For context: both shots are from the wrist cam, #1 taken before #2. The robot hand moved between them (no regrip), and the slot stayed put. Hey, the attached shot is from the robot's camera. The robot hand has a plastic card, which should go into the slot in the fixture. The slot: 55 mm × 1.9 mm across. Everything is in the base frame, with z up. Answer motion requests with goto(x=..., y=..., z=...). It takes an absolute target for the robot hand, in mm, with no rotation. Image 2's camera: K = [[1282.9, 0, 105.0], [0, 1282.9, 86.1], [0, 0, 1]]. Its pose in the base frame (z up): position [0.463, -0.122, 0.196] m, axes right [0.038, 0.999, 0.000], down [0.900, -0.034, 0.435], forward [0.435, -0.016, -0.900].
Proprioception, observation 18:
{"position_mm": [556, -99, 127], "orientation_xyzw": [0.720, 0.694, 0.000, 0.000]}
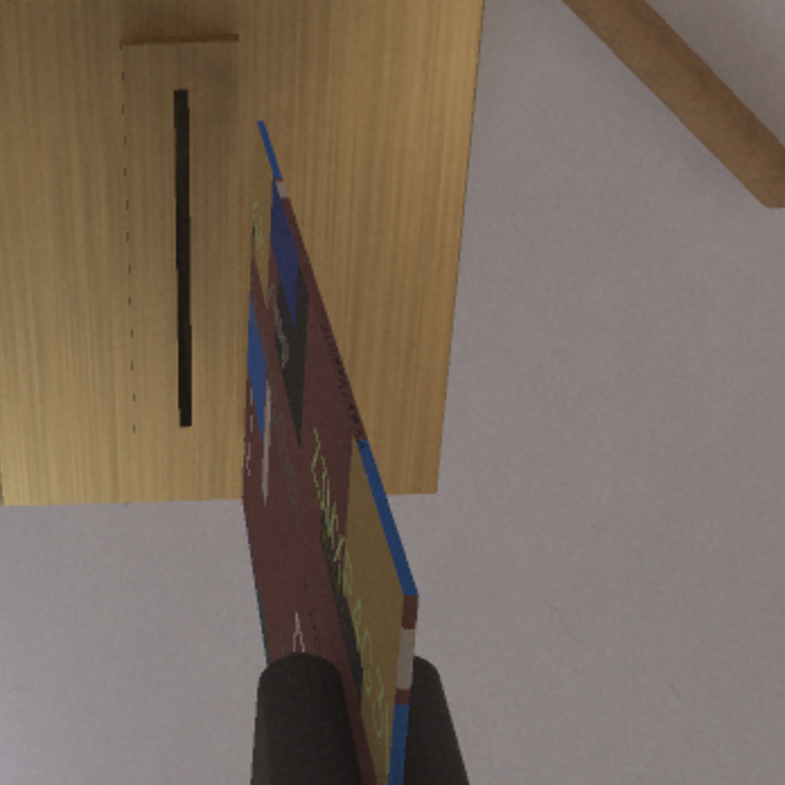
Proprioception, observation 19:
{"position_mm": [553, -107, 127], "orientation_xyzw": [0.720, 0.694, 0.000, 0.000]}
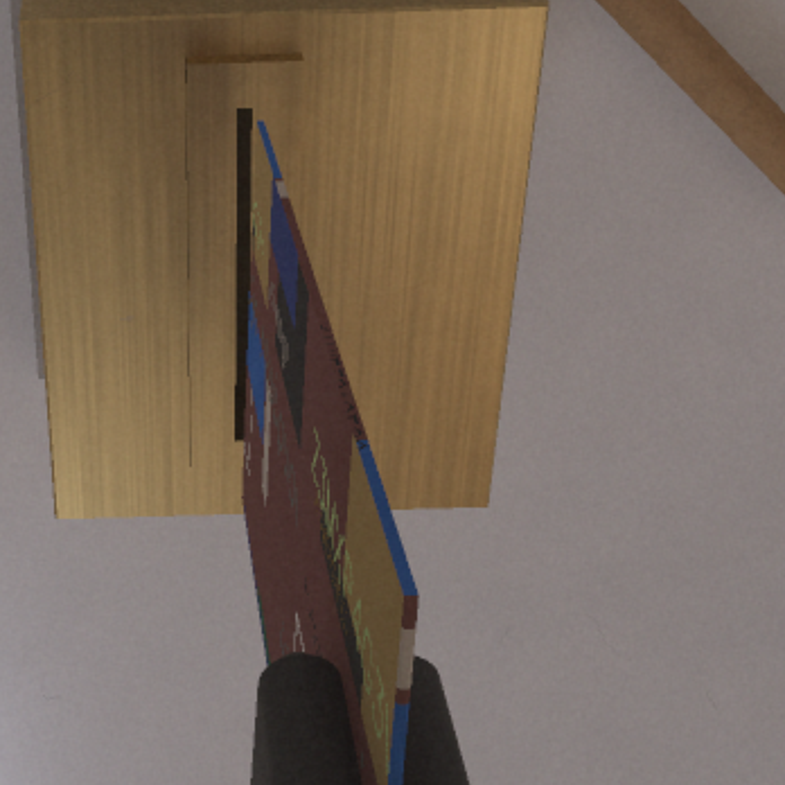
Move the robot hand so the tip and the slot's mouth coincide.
goto(x=556, y=-107, z=116)
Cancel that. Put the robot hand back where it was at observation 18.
goto(x=556, y=-99, z=127)
